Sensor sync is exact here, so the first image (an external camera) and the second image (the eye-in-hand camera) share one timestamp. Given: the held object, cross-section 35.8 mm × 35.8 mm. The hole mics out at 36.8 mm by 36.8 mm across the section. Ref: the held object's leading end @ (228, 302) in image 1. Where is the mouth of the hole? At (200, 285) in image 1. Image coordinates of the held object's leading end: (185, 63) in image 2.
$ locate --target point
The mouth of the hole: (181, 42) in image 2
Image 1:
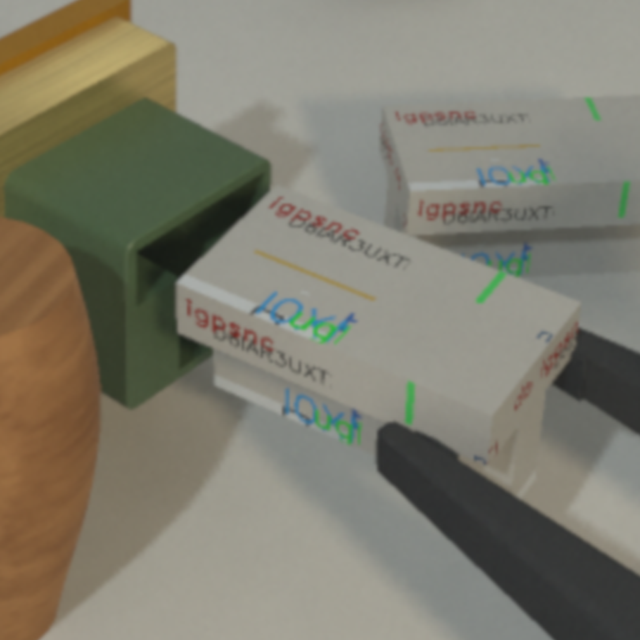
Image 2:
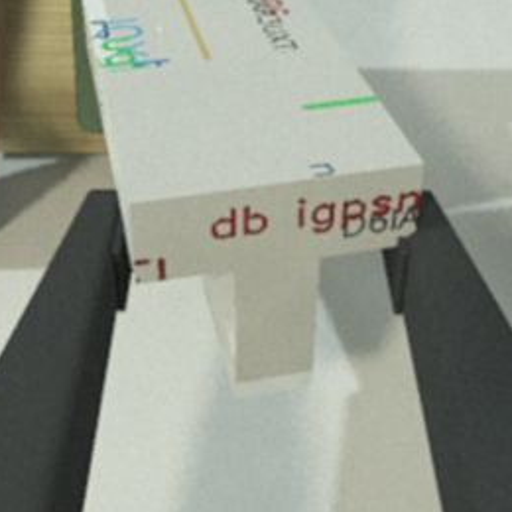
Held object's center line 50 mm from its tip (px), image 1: (451, 396)
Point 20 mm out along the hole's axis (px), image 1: (276, 328)
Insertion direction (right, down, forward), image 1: [-0.75, -0.40, 0.53]
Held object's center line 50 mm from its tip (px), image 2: (247, 220)
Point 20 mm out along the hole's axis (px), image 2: (184, 91)
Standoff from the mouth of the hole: 7.1 mm
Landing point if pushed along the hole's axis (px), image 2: (184, 46)
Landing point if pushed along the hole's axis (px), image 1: (202, 287)
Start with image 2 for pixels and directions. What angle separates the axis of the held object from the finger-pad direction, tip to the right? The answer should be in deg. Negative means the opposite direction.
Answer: -13
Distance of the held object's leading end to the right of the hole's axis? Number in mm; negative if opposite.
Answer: 0.5
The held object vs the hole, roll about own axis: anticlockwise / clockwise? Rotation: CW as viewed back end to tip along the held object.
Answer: Anticlockwise
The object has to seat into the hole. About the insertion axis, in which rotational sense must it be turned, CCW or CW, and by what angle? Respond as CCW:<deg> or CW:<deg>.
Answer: CW:3
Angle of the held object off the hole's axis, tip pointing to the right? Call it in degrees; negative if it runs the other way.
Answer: -9
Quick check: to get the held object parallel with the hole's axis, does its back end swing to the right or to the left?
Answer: Left
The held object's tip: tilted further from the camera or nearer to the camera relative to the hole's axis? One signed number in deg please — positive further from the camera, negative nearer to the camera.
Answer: -1
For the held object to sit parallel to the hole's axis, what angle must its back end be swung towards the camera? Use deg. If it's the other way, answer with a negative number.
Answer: 1
